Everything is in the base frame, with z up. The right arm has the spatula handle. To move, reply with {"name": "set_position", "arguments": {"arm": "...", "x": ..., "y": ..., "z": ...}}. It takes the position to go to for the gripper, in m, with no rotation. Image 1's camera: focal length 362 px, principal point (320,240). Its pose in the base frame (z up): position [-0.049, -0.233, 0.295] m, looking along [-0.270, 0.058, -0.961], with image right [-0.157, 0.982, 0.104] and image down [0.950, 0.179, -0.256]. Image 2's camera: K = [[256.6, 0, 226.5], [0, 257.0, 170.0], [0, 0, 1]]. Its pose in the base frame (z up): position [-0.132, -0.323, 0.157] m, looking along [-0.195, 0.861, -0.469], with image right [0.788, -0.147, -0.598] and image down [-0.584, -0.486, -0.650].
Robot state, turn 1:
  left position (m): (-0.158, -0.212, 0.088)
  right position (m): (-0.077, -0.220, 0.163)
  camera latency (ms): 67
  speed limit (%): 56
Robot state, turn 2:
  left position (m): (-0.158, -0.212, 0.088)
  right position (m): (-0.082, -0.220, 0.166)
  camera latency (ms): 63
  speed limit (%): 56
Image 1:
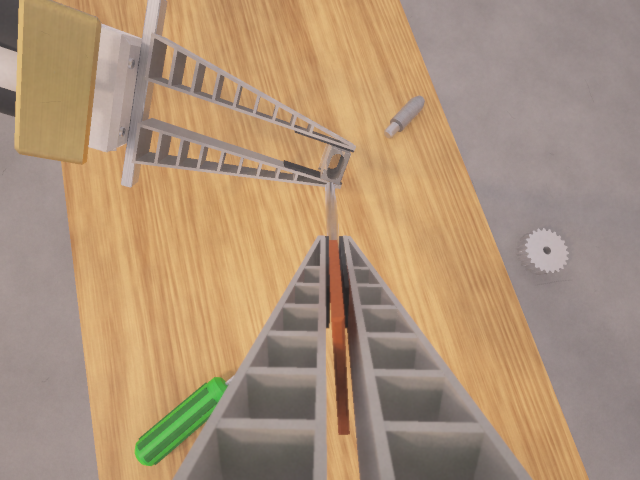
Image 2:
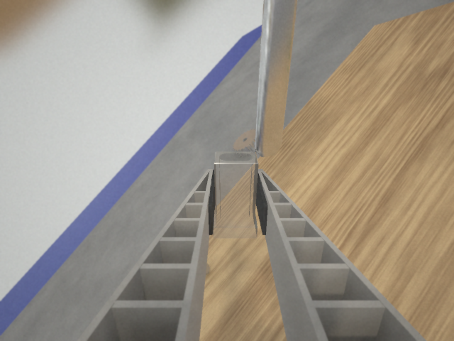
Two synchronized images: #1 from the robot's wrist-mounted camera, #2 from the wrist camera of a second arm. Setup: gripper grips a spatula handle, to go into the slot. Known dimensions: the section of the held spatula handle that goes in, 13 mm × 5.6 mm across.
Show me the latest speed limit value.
56%
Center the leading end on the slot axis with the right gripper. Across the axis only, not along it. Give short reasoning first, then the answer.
Now at (-0.082, -0.220, 0.166)
Move by (-0.012, 0.000, 0.009)
x: -0.082 - 0.012 = -0.094
y: -0.220 + 0.000 = -0.220
z: 0.166 + 0.009 = 0.175
Final answer: {"name": "set_position", "arguments": {"arm": "right", "x": -0.094, "y": -0.220, "z": 0.175}}
